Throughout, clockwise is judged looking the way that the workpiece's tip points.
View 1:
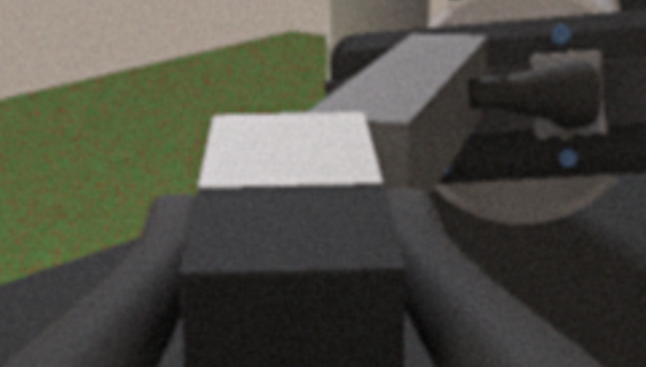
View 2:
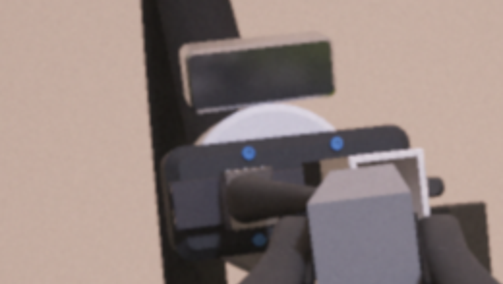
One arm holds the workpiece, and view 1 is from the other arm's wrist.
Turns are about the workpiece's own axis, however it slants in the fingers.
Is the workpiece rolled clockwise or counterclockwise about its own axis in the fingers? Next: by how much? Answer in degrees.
6 degrees counterclockwise
